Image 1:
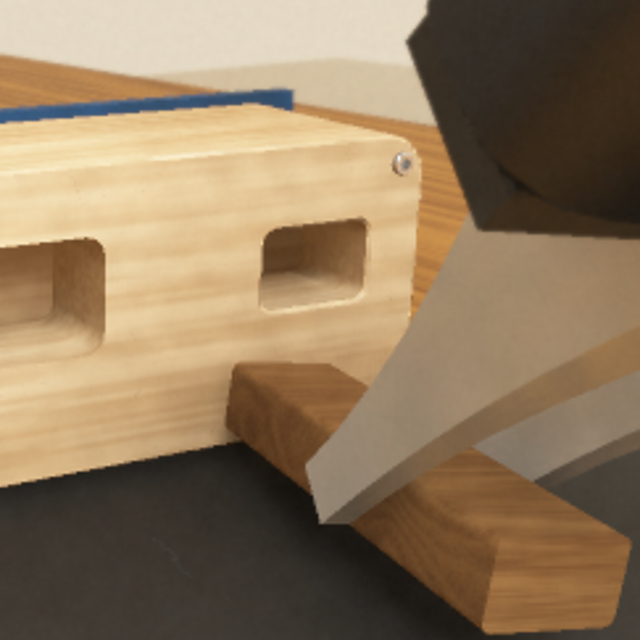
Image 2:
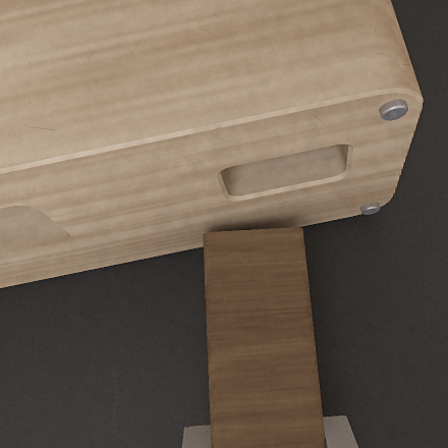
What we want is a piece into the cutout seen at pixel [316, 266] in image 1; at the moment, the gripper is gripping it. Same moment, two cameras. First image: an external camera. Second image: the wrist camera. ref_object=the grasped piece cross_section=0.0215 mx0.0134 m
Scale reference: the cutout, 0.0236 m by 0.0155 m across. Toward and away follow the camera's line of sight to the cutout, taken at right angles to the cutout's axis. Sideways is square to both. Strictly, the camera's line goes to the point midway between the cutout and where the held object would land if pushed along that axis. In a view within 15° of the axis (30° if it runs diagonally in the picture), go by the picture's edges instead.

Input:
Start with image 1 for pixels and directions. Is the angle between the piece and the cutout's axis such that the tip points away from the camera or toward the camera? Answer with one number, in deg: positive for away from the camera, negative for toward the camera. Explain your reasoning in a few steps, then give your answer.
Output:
Tip at [279, 396]
50 mm back along its center line: [434, 501]
If it were straight, that would be at [463, 503]
The difference has a component of 24.9 px toward the camera
At about 4.65 px/mm, that's 24.9 / 4.65 = 5.4 mm
Its tail end leans asin(5.4 / 50) = 6° that way, so its tip points away from the camera
Final answer: 6
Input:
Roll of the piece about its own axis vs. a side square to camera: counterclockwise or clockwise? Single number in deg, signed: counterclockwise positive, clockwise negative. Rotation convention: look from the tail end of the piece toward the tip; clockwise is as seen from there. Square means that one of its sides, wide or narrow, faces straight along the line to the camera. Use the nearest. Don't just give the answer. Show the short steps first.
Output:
Across its tip, its midline runs from [274, 430] to [285, 362]
Square to the camera, that would run from [259, 425] to [300, 367]
So it's rolled about 29° counterclockwise
Final answer: 29
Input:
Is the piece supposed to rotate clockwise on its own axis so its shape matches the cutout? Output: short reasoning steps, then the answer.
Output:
Across its tip, its midline runs from [274, 430] to [285, 362]
Matched to the cutout, that would run from [278, 429] to [280, 362]
So it's rolled about 8° clockwise
Final answer: No
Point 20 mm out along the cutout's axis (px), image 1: [384, 293]
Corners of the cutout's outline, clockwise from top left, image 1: [265, 232], [370, 220], [365, 297], [261, 313]
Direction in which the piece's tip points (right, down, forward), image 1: [-0.29, -0.25, 0.93]
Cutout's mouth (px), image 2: [286, 174]
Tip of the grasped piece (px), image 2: [252, 239]
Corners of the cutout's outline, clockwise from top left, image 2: [218, 170], [350, 143], [346, 177], [230, 201]
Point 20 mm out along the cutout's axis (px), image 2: [308, 277]
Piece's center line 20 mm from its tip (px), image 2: [259, 330]
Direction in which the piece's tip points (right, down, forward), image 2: [-0.07, -0.92, 0.38]
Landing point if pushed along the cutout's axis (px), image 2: [249, 224]
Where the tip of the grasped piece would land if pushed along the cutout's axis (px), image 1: [268, 390]
